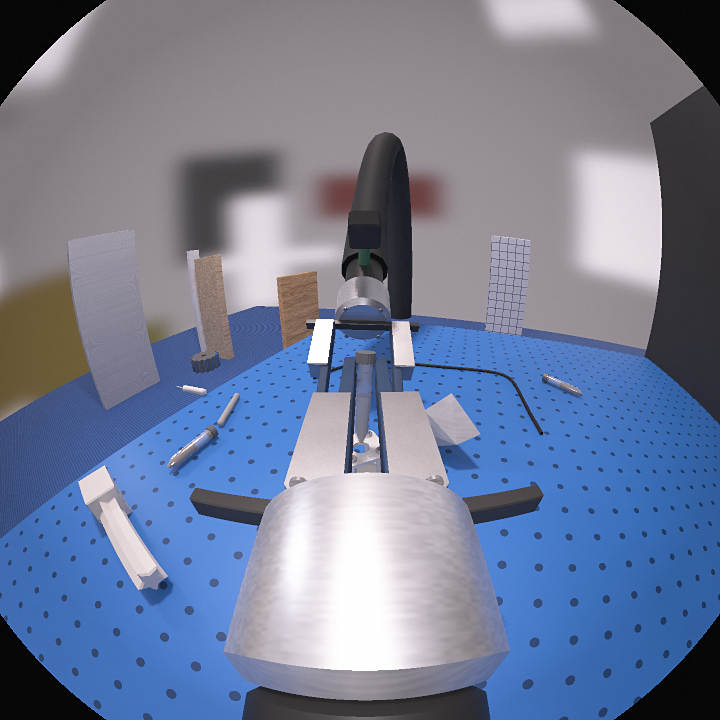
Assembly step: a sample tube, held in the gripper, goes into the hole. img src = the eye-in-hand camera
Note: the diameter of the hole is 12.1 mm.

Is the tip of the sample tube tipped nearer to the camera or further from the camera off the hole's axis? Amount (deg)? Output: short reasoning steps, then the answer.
Tip at x=360, y=443
50 mm back along its center line: x=364, y=371
If it were straight, that would be at x=359, y=376
The difference has a component of 6.2 px further from the camera
At about 0.72 px/mm, that's 6.2 / 0.72 = 8.6 mm
Its top leans asin(8.6 / 50) = 10° that way, so its tip points nearer to the camera
Answer: Nearer, 10°
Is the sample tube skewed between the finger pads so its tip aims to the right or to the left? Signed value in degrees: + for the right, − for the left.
-4
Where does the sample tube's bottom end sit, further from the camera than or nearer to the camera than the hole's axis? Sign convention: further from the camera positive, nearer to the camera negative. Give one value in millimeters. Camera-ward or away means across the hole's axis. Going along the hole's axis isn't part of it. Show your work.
Tip at x=360, y=443, hole at x=361, y=447
Gap along the axis ≈ 4.6 mm
Pushed straight in, it lands at x=361, y=448
Its miss has a component of 1.1 px nearer to the camera
Scale that way ≈ 0.94 px/mm
Offset = 1.1 / 0.94 = 1.2 mm
Answer: -1.2
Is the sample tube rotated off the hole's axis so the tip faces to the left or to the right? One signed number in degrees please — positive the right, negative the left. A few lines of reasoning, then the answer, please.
Tip at x=360, y=443
50 mm back along its center line: x=364, y=371
If it were straight, that would be at x=359, y=376
The difference has a component of 5.7 px to the right
At about 1.68 px/mm, that's 5.7 / 1.68 = 3.4 mm
Its top leans asin(3.4 / 50) = 4° that way, so its tip points to the left
Answer: -4
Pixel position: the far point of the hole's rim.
x=360, y=442
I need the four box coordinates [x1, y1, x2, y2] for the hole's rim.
[352, 442, 369, 453]
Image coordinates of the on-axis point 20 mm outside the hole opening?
x=360, y=424
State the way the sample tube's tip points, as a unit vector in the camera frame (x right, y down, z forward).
[-0.05, 0.98, 0.21]
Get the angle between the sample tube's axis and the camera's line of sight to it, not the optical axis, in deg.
60°
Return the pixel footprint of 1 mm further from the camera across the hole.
0.9
